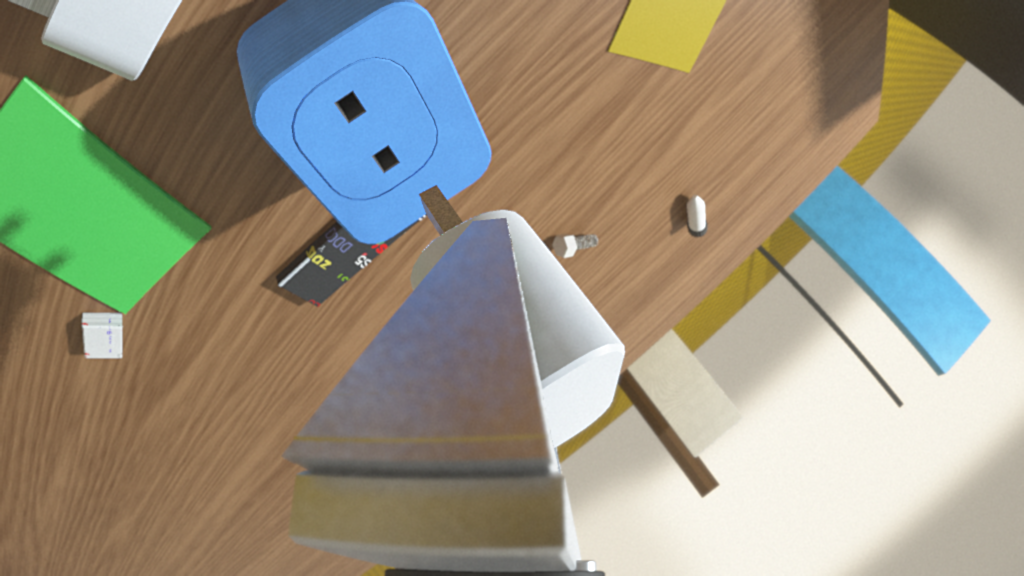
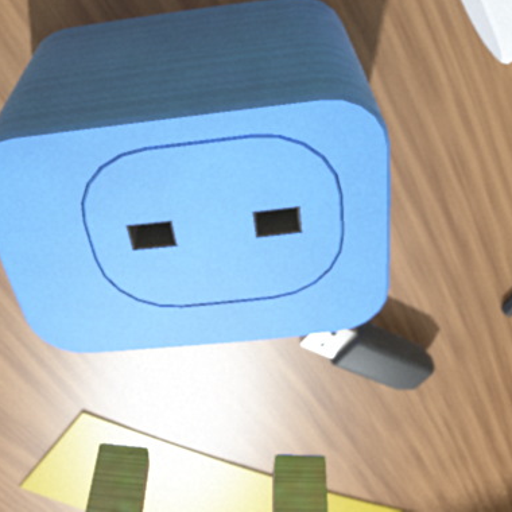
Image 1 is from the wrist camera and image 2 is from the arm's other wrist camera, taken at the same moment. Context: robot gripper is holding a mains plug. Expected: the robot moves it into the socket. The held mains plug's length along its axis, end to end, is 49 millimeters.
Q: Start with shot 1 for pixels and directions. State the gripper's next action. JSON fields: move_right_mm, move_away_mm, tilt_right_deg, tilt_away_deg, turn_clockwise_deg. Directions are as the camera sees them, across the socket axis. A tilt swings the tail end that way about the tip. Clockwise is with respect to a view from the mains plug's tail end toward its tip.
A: {"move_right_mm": -2.3, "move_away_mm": -0.1, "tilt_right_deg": 0, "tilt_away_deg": -3, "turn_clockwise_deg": -9}

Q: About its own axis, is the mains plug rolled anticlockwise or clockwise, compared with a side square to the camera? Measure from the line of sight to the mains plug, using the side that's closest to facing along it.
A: Clockwise

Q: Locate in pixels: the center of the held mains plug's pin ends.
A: (441, 230)

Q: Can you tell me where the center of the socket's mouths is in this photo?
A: (369, 134)

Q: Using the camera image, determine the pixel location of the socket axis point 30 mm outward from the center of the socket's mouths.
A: (407, 196)

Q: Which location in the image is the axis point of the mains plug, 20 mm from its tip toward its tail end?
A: (485, 296)

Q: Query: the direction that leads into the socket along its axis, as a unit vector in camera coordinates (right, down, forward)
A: [-0.50, -0.70, 0.51]

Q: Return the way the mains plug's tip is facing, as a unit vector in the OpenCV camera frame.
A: [-0.51, -0.72, 0.47]

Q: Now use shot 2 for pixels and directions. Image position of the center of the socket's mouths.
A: (214, 229)

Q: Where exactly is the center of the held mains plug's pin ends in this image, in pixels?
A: (211, 457)

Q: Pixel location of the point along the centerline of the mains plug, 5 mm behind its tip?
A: (209, 490)

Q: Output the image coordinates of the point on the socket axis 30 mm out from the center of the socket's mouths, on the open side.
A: (212, 360)

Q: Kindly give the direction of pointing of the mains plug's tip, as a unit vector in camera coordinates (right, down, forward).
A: [0.08, -0.50, 0.86]

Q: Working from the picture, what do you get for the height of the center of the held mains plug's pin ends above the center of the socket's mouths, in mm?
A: 44.8

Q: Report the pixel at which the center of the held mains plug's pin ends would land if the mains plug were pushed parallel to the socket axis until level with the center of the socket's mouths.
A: (215, 239)

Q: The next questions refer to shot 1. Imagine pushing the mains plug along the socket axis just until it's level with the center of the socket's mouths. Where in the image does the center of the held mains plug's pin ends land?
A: (376, 130)

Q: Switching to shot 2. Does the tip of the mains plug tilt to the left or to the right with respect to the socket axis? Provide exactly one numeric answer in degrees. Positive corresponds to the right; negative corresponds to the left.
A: 2.6

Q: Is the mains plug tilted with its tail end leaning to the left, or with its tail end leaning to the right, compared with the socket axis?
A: Left
